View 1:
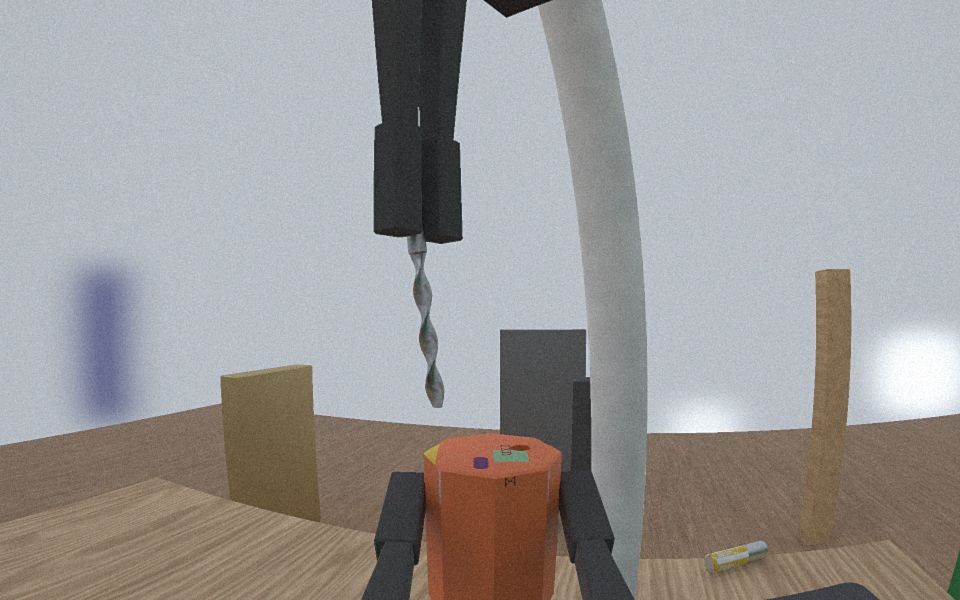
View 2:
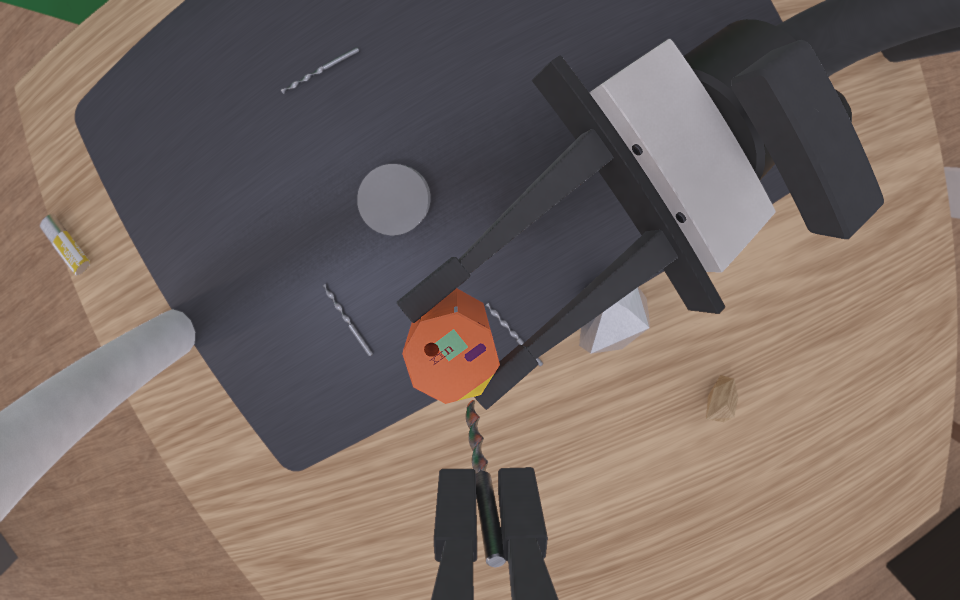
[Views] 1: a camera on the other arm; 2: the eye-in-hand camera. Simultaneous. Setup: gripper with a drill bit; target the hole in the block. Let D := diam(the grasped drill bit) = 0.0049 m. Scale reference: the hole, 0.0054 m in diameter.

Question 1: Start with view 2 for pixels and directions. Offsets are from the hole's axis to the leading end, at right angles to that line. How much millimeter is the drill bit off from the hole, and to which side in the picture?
14.1 mm to the right
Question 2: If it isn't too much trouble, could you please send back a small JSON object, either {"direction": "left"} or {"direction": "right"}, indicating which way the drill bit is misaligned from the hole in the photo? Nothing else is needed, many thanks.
{"direction": "right"}
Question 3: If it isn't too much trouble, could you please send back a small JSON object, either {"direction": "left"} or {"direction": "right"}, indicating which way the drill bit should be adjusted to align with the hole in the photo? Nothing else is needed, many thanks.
{"direction": "left"}
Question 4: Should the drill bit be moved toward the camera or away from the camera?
toward the camera
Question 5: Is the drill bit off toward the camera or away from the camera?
away from the camera
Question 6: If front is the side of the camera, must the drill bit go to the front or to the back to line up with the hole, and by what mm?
To the front, 16.6 mm.
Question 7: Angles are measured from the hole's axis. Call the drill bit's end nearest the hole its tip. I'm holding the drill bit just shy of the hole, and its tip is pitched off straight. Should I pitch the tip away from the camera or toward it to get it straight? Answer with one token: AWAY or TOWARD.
AWAY
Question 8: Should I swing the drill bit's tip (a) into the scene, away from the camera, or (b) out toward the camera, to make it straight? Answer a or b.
a
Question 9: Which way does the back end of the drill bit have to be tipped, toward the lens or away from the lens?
Toward the lens
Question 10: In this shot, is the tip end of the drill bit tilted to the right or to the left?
It's tilted to the left.
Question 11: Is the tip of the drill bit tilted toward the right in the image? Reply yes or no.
no
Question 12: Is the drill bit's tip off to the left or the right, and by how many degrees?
The left, 3°
